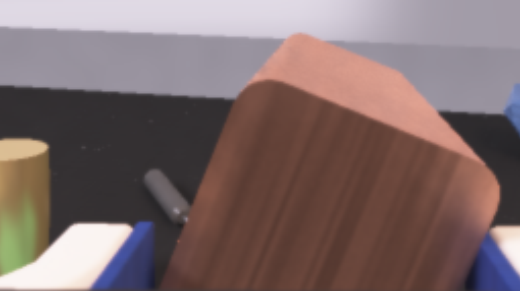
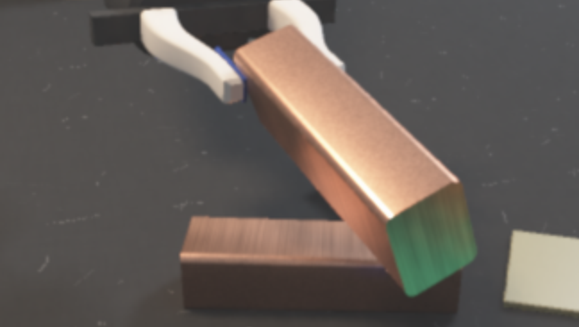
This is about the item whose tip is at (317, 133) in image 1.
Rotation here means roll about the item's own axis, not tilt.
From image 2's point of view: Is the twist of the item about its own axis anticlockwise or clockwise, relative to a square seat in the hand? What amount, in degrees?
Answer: 22° anticlockwise

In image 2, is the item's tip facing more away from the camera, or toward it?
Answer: Toward

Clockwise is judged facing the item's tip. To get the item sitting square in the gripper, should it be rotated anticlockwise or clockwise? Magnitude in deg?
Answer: 22° clockwise
